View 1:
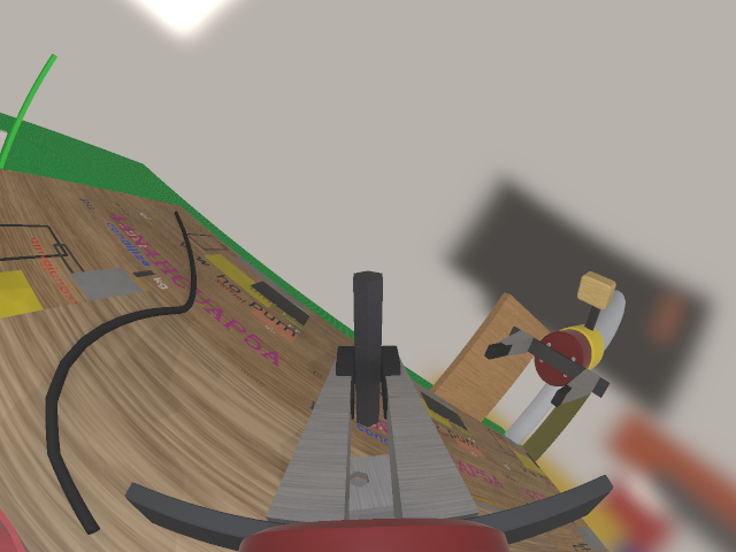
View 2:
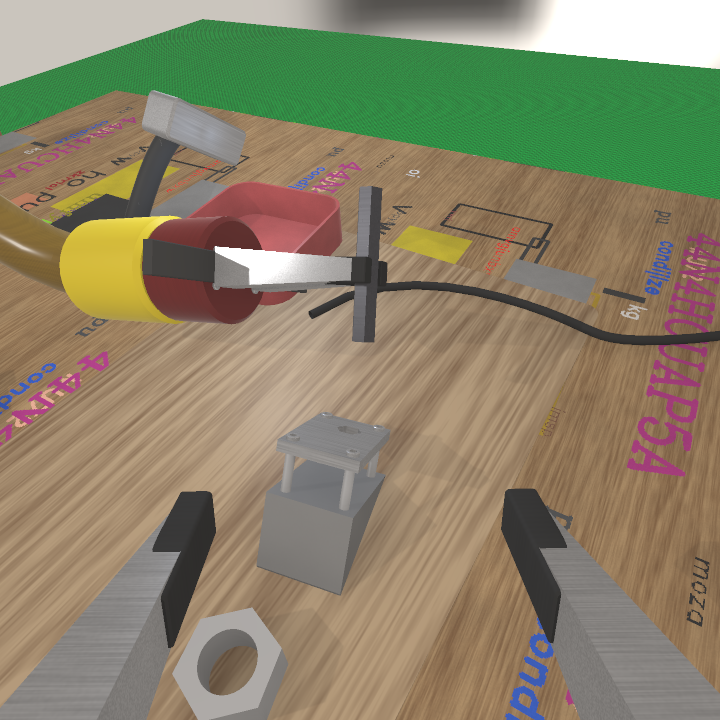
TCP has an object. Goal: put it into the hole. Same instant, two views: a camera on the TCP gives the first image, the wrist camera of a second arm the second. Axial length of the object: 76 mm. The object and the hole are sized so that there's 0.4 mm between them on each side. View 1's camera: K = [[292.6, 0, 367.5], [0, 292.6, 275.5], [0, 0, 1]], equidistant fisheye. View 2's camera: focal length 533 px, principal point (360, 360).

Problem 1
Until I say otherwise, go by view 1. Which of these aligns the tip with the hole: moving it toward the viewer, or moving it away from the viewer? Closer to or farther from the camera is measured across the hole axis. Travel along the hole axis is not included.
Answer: Toward
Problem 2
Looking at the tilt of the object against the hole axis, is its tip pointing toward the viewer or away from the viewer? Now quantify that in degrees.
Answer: 8 degrees away
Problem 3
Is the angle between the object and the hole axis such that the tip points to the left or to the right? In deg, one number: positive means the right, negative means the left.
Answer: 2
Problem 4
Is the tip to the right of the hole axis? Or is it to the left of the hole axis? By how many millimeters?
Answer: 3.1 mm right
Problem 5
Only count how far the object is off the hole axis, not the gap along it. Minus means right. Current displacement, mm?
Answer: -3.1 mm
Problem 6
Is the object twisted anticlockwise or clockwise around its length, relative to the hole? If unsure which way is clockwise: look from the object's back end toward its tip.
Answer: Clockwise
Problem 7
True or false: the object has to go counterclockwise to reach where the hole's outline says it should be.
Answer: True.
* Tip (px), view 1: (367, 418)
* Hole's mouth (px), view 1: (358, 478)
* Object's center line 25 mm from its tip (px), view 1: (367, 381)
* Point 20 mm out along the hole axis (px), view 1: (359, 457)
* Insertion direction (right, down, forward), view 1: [-0.05, 0.98, 0.19]
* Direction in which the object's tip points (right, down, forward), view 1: [0.00, 0.94, 0.33]
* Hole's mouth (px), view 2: (349, 430)
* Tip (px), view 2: (363, 341)
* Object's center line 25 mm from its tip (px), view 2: (365, 292)
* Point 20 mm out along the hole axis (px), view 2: (354, 394)
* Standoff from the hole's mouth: 48.7 mm
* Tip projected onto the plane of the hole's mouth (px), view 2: (348, 432)
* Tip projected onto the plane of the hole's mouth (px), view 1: (363, 477)
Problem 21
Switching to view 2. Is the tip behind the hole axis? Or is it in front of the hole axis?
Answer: In front
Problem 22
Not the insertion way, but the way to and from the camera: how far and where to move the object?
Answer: 3.5 mm farther from the camera
